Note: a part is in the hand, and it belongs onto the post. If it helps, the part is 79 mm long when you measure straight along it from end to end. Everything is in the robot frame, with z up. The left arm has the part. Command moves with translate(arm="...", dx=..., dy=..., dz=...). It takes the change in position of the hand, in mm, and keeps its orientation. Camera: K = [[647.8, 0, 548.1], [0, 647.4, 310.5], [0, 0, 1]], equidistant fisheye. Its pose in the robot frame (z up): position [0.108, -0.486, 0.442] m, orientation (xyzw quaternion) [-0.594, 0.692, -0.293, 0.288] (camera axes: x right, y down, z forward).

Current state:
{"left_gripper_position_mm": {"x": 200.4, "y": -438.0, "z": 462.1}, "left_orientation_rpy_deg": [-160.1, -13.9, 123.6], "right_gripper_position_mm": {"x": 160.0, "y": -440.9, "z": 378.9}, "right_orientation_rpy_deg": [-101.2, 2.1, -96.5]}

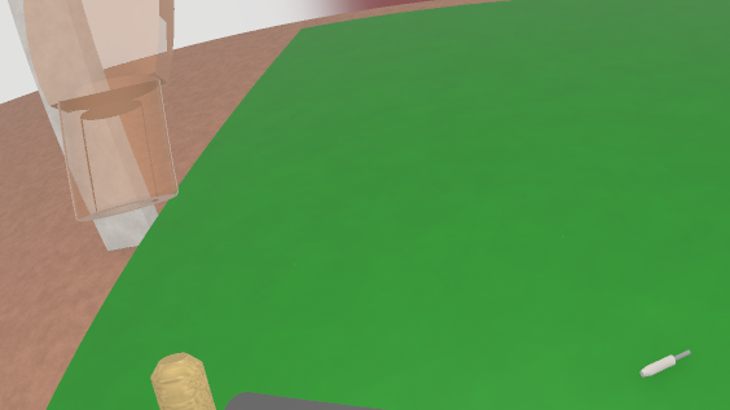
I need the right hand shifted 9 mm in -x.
translate(arm="right", dx=-9.0, dy=0.0, dz=0.0)

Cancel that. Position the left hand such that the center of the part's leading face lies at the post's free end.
translate(arm="left", dx=-4.1, dy=1.4, dz=-21.0)
